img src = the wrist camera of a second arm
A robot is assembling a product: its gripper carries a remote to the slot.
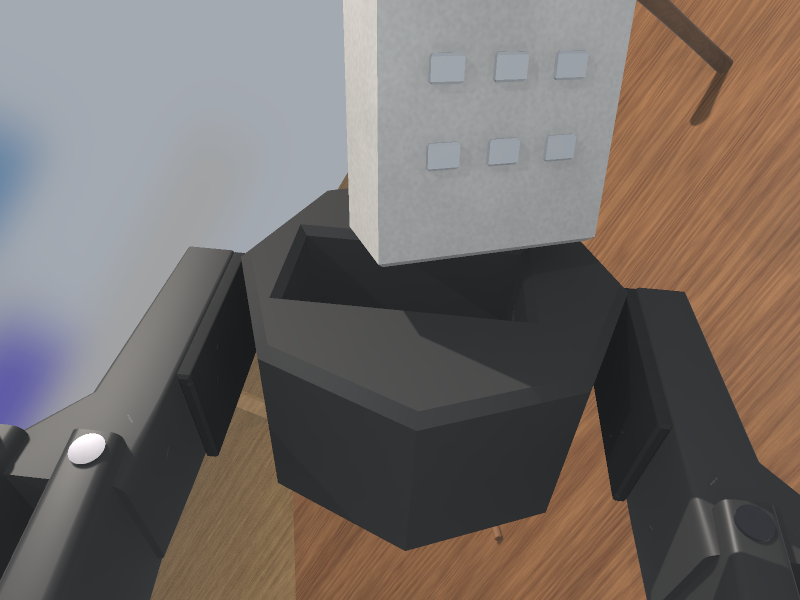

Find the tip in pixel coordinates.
(469, 236)
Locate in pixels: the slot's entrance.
(408, 269)
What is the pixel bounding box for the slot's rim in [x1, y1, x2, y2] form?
[280, 229, 529, 316]
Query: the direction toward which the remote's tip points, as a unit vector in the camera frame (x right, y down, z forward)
[-0.01, 0.89, 0.46]
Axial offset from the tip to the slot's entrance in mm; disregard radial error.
5.4 mm
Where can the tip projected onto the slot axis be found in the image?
(410, 244)
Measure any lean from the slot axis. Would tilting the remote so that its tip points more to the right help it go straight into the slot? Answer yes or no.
no
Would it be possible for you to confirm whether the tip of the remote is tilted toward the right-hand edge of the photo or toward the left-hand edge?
It is tilted toward the right-hand edge.
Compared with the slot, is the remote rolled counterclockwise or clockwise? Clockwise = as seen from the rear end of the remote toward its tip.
counterclockwise
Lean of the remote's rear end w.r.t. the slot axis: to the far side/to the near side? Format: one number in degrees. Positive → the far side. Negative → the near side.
+12.2
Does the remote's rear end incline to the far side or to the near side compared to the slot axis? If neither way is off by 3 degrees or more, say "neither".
far side
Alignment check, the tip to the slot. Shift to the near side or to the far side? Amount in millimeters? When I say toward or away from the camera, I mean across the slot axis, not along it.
near side, 4.1 mm
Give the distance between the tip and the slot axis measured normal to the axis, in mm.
11.1 mm
